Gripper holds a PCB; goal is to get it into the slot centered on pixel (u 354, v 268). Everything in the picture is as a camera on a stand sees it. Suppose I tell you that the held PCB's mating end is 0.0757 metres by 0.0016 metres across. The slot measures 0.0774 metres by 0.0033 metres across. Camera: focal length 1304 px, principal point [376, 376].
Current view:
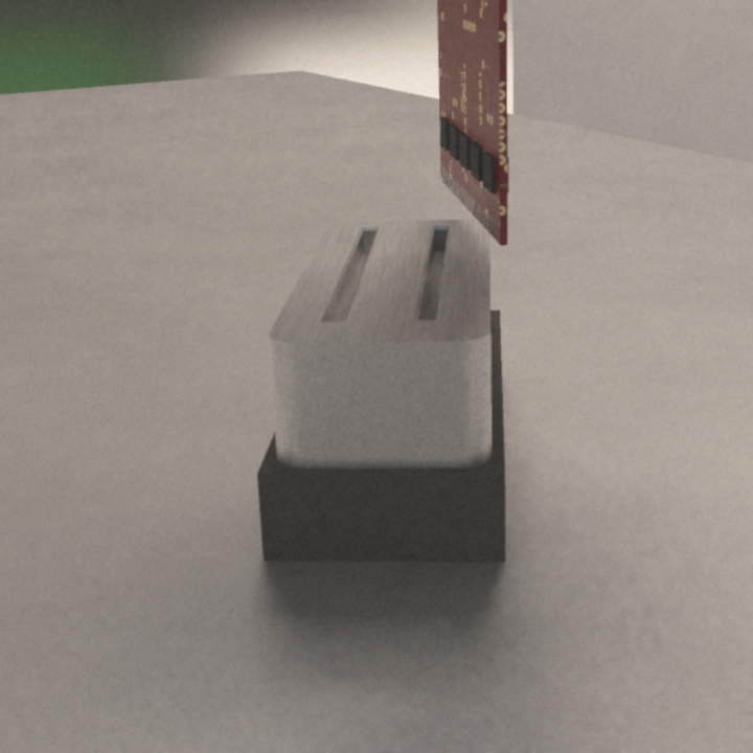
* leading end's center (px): [470, 209]
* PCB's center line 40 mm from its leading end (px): [468, 29]
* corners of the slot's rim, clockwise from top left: [363, 228], [377, 227], [342, 320], [324, 320]
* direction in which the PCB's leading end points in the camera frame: [0.04, 0.95, 0.32]
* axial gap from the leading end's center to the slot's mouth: 5.4 mm
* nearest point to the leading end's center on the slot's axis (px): [353, 242]
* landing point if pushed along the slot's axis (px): [470, 232]

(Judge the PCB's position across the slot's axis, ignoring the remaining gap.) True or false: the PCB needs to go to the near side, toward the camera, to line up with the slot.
True

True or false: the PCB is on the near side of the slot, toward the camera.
False

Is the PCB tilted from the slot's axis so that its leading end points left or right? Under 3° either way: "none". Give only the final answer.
none

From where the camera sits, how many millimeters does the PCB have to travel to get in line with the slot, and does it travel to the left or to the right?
25.7 mm, to the left

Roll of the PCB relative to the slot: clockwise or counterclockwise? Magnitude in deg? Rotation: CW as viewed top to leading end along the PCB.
counterclockwise, 11°

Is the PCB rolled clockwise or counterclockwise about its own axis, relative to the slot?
counterclockwise
